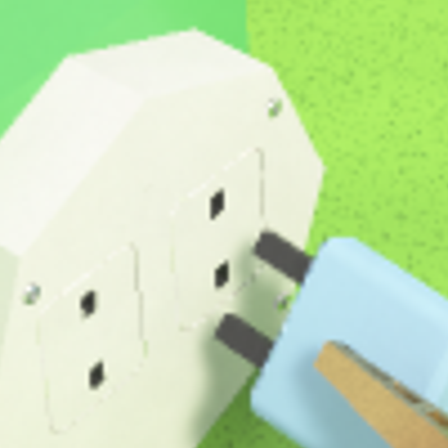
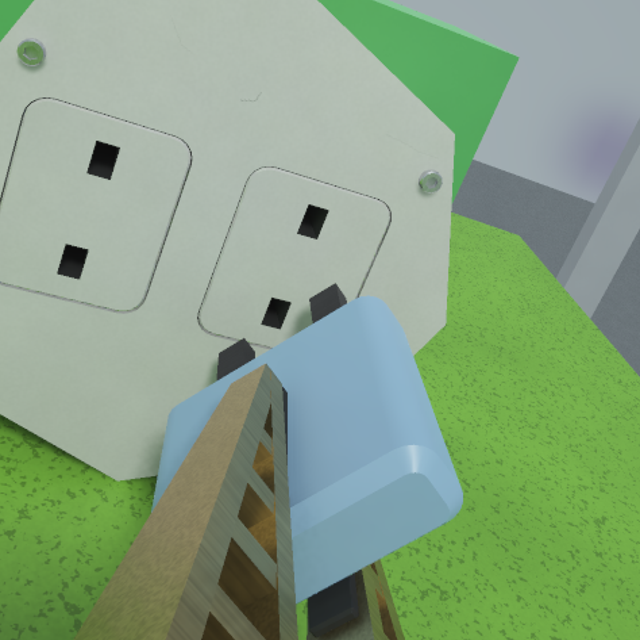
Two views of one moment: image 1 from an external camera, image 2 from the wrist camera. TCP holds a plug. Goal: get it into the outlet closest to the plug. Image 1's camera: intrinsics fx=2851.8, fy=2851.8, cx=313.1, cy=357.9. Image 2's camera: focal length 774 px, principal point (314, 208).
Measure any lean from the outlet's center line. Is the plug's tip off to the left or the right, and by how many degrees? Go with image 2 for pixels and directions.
The right, 5°
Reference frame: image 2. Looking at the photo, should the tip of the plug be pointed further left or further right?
It should be pointed further left.
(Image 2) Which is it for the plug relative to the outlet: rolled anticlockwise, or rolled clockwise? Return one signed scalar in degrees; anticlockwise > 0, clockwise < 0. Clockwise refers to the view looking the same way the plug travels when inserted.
-37
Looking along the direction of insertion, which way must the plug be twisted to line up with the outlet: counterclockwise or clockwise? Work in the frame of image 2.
counterclockwise
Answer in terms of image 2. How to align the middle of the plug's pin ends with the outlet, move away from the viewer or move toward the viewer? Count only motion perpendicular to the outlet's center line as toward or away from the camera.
toward
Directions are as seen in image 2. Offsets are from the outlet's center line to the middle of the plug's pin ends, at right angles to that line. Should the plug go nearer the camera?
Yes
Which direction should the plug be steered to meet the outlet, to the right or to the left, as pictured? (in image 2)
It should be steered to the right.
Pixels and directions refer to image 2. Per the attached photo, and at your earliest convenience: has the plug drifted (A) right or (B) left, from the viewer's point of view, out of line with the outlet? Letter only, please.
B
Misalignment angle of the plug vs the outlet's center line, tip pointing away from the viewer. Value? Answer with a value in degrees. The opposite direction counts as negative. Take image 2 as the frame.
3
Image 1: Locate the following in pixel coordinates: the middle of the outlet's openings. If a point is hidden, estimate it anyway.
(219, 240)
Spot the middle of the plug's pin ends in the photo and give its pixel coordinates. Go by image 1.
(241, 282)
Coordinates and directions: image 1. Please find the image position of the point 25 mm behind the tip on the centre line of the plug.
(317, 334)
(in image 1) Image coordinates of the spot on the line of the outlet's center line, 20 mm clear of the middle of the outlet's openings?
(285, 276)
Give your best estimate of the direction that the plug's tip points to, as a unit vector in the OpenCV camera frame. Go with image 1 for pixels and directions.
[-0.70, -0.48, 0.53]
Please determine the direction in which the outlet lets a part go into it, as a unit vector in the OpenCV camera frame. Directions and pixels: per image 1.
[-0.77, -0.43, 0.48]
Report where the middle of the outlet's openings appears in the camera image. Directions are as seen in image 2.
(294, 268)
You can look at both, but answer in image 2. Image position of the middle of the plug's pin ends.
(281, 324)
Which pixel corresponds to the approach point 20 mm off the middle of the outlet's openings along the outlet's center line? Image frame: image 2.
(309, 317)
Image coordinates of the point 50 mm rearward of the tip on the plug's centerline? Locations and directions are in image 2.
(292, 493)
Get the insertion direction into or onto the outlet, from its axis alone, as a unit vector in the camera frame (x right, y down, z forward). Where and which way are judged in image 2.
[-0.17, -0.38, 0.91]
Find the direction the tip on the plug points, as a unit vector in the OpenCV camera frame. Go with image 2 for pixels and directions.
[-0.07, -0.35, 0.94]
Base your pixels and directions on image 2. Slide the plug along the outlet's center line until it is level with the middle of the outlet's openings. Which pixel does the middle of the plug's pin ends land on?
(278, 309)
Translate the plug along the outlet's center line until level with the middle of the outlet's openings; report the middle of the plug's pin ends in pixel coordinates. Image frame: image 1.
(222, 271)
